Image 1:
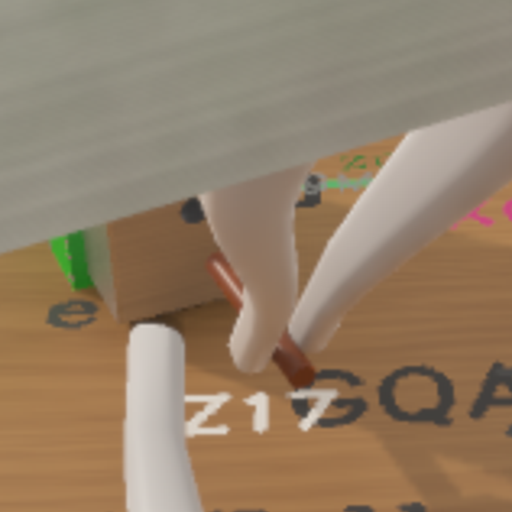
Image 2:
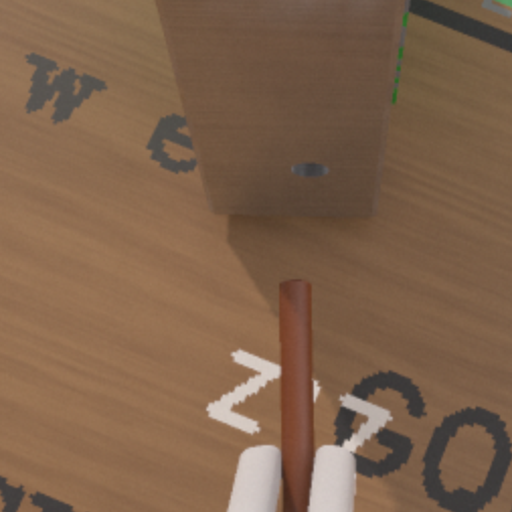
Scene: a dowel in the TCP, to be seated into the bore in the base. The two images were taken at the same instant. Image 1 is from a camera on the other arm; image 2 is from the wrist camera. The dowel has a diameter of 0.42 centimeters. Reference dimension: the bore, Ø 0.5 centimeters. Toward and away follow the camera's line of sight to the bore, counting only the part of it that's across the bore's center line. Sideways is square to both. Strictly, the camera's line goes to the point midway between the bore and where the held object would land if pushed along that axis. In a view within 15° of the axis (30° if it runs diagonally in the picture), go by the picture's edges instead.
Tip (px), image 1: (217, 262)
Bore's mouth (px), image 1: (194, 210)
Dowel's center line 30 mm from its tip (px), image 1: (295, 366)
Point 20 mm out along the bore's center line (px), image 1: (236, 265)
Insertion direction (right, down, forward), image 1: [-0.31, -0.40, 0.86]
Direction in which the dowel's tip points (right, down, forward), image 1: [-0.35, -0.45, 0.82]
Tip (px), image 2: (295, 282)
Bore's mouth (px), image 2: (309, 170)
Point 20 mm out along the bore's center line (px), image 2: (306, 315)
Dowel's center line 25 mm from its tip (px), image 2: (298, 475)
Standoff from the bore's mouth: 15 mm
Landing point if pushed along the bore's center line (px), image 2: (297, 173)
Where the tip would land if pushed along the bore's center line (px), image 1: (186, 220)
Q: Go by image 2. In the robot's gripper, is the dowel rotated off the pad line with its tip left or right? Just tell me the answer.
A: Left
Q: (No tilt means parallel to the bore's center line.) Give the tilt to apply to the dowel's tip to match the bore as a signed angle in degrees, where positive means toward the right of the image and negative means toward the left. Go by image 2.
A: +2°
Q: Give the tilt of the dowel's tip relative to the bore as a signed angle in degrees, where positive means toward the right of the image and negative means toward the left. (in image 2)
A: -2°
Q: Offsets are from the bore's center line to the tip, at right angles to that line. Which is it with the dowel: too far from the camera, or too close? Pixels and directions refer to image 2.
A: Too far from the camera, 1 mm.
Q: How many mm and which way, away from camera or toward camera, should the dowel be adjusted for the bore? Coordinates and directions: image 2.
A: 1 mm toward the camera.
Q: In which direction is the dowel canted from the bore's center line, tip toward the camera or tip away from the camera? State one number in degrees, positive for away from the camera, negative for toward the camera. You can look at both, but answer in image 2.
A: -4
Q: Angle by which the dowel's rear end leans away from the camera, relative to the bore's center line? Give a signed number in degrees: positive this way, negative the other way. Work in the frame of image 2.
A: 4
